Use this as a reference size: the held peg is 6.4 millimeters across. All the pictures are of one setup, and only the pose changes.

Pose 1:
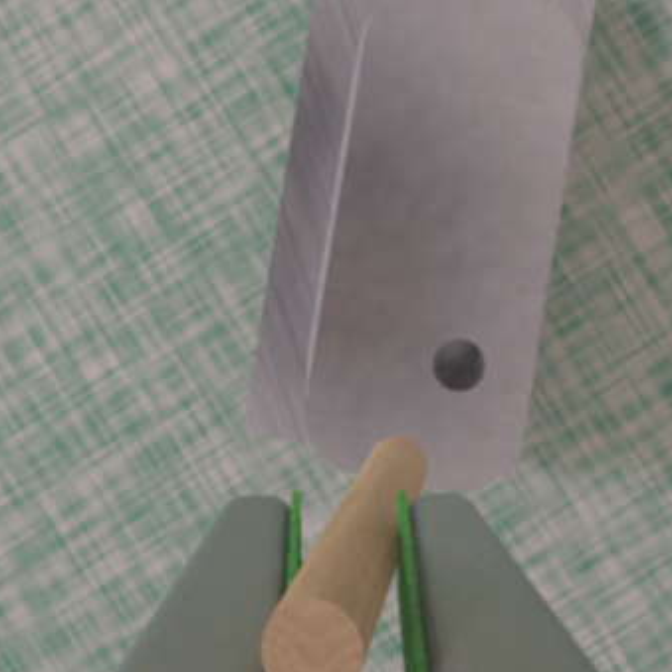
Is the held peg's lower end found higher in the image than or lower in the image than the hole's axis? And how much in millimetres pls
Lower, 2.8 mm
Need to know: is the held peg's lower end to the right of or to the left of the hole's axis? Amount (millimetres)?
Left, 10.4 mm
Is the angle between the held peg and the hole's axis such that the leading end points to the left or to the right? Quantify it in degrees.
Right, 8.8°
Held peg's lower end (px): (398, 466)
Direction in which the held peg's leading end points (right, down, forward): [0.17, 0.11, 0.98]
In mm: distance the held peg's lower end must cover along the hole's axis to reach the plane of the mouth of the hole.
Hard to tell when looking along the axis: roughly 25 to 43 mm. A side view would help.

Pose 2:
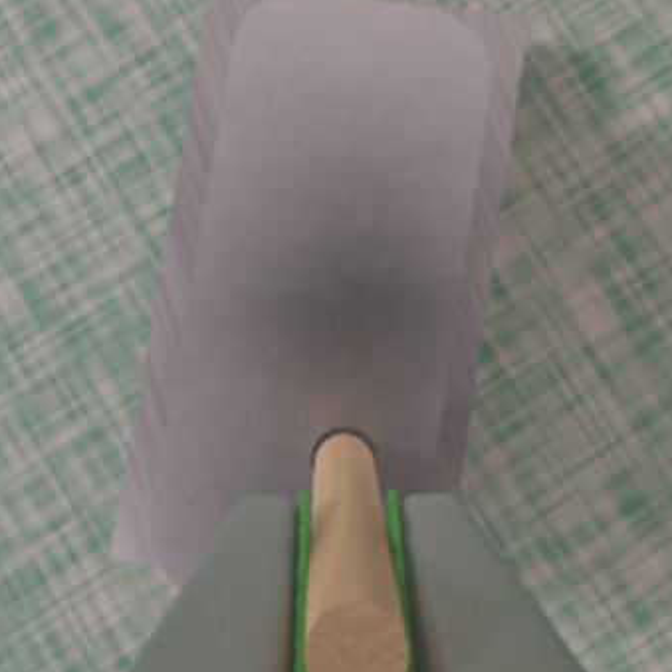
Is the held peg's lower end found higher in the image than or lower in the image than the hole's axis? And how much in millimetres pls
0.0 mm
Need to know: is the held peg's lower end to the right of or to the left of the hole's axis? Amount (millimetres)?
0.0 mm
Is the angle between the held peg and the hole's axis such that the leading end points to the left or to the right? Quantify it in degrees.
Right, 0.2°
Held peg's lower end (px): (344, 464)
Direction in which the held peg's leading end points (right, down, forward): [0.02, 0.11, 0.99]
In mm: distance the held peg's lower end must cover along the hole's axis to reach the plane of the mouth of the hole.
Hard to tell when looking along the axis: roughly 0 to 9 mm. A side view would help.

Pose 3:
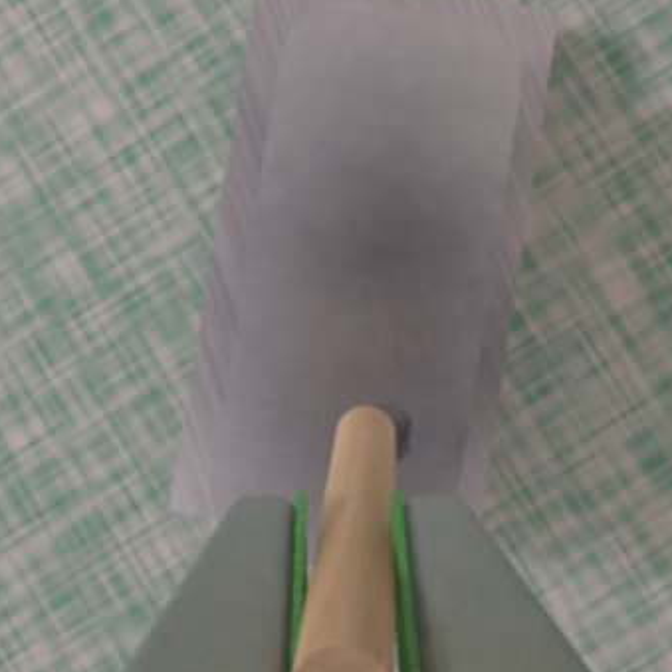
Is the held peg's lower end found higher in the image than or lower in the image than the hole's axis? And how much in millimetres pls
Higher, 3.3 mm
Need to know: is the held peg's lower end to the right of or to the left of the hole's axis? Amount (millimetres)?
Left, 2.3 mm
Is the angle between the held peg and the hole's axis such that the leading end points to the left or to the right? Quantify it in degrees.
Right, 1.8°
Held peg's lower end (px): (366, 435)
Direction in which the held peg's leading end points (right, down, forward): [0.07, 0.00, 1.00]
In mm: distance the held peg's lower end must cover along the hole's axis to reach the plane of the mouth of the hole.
Hard to tell when looking along the axis: roughly 7 to 23 mm. A side view would help.

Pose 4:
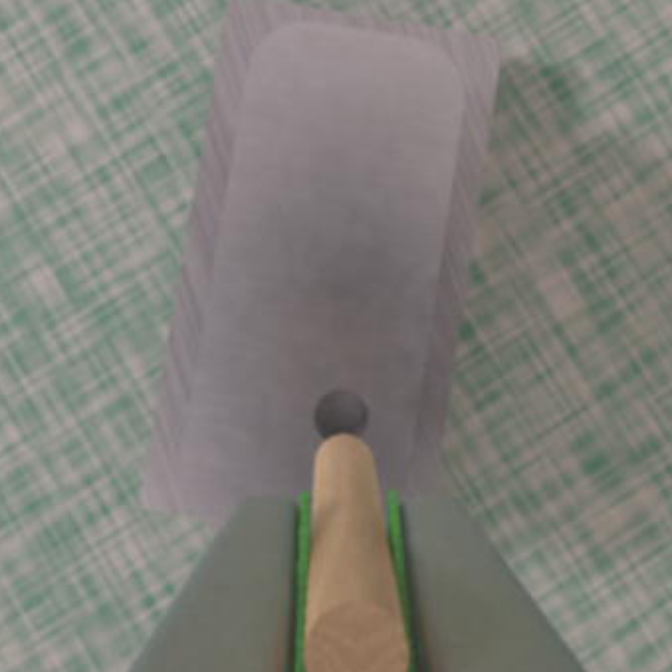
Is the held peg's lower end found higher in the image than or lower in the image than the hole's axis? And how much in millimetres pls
Lower, 0.4 mm
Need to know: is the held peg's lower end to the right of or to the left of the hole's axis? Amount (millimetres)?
0.0 mm
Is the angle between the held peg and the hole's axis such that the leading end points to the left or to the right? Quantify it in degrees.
Right, 0.1°
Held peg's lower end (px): (344, 464)
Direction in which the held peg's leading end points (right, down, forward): [0.02, 0.11, 0.99]
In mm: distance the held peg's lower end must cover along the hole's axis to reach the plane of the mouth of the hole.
Hard to tell when looking along the axis: roughly 18 to 35 mm. A side view would help.

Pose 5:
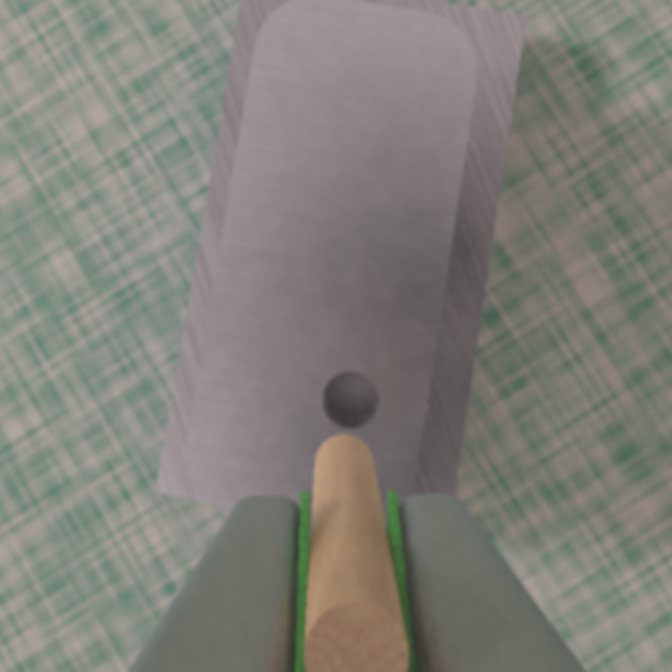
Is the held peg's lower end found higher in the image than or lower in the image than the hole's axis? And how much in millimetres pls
Lower, 3.2 mm
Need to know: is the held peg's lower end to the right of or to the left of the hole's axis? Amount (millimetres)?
0.0 mm
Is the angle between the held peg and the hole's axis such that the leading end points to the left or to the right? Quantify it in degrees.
Left, 2.7°
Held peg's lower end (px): (344, 464)
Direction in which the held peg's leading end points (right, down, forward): [0.02, 0.11, 0.99]
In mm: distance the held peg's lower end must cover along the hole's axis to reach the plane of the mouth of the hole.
Hard to tell when looking along the axis: roughly 15 to 31 mm. A side view would help.

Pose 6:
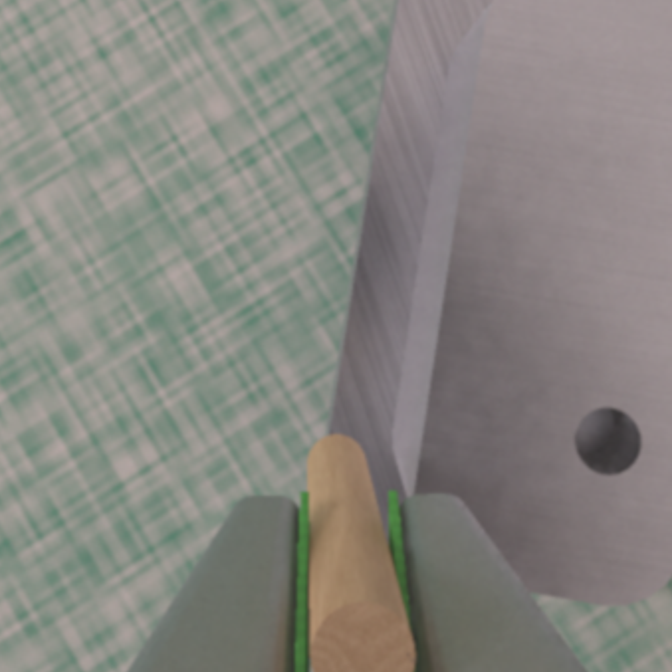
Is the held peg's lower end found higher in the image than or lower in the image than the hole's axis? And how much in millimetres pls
Lower, 2.3 mm
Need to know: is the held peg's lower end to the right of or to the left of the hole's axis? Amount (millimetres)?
Left, 29.5 mm
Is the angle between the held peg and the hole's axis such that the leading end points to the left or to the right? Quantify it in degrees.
Left, 1.0°
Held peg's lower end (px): (336, 464)
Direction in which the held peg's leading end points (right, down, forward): [-0.01, 0.10, 0.99]
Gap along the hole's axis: 0.9 mm

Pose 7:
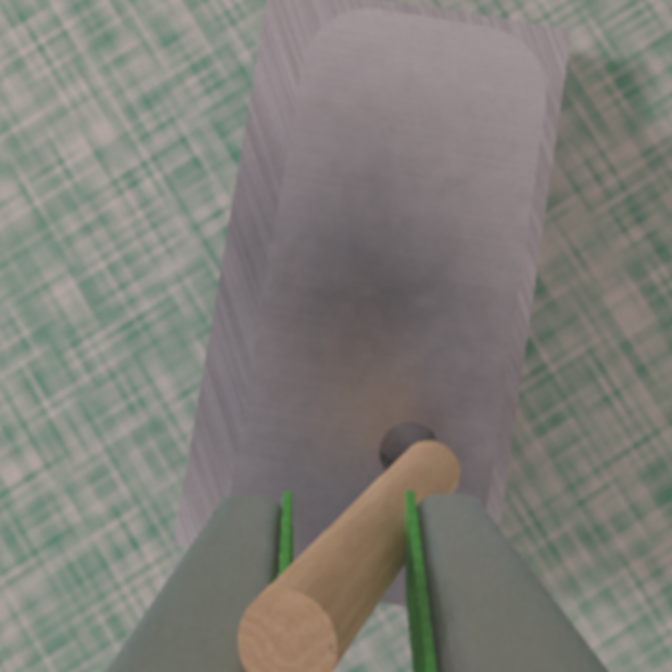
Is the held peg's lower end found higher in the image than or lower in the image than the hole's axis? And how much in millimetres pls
Higher, 0.4 mm
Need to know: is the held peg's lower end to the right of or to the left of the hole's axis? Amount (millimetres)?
Right, 1.3 mm
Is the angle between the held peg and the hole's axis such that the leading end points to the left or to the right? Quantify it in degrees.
Right, 13.9°
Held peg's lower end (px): (430, 471)
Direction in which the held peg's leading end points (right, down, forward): [0.26, 0.12, 0.96]
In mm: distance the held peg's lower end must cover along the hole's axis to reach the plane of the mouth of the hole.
Hard to tell when looking along the axis: roughly 3 to 19 mm. A side view would help.
